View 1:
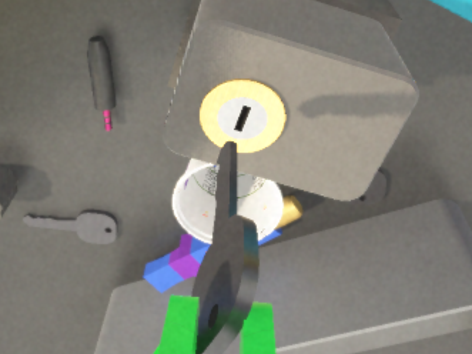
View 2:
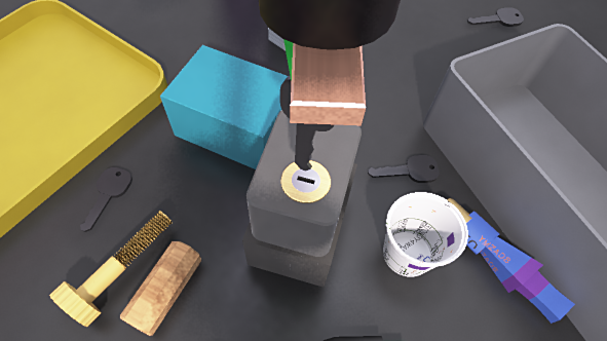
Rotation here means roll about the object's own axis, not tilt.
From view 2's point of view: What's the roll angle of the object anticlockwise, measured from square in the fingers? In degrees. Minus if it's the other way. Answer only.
-24
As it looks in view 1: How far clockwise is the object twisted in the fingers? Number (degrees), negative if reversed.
24
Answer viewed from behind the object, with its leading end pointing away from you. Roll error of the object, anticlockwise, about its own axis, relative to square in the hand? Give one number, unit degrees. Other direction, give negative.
-24
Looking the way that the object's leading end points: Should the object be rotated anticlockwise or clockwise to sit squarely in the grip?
anticlockwise
